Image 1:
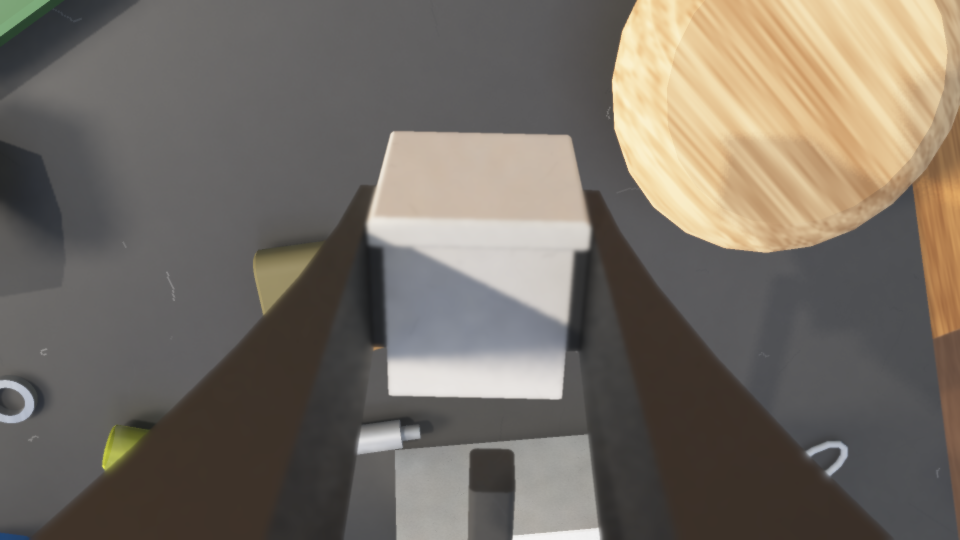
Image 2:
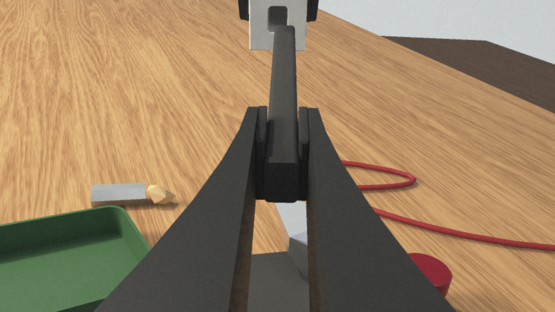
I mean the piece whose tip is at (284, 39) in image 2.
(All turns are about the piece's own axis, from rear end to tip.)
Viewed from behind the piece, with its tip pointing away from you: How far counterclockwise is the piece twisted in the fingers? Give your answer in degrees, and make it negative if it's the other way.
0.0
